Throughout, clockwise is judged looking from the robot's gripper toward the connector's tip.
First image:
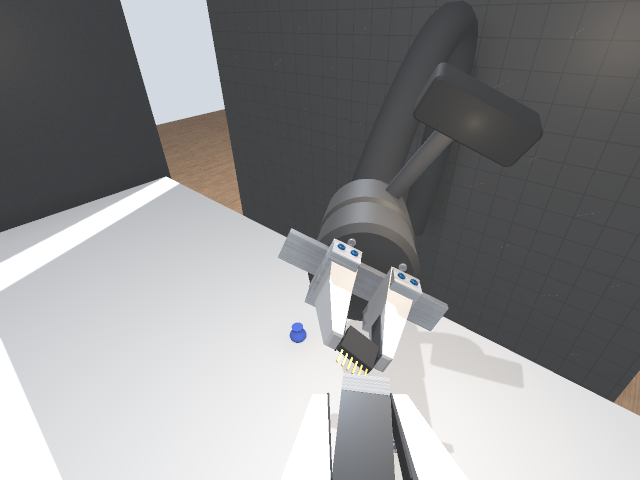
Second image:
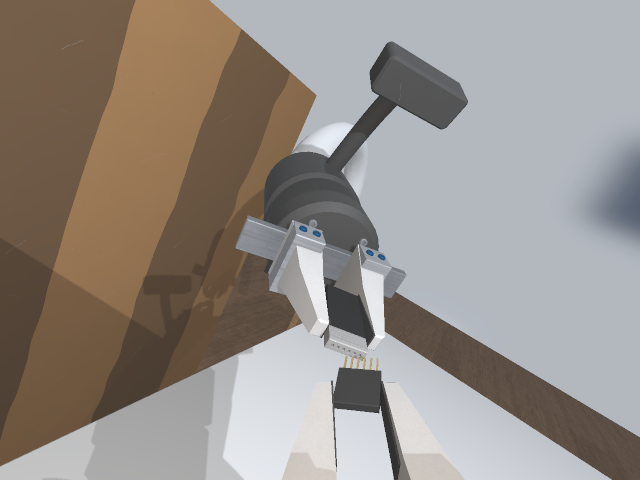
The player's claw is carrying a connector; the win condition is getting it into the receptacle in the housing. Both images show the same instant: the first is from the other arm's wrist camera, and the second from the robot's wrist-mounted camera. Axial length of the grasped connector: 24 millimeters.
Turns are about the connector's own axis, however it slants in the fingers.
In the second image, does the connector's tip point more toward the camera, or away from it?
away
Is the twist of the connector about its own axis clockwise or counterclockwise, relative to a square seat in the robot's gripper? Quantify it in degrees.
counterclockwise, 6 deg
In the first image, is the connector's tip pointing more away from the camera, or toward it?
toward
